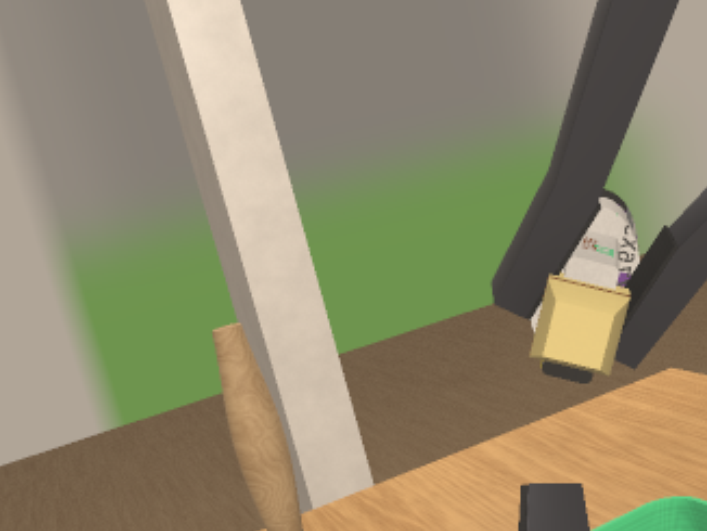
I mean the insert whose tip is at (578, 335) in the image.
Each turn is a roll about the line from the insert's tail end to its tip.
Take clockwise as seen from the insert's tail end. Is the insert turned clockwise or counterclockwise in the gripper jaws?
clockwise
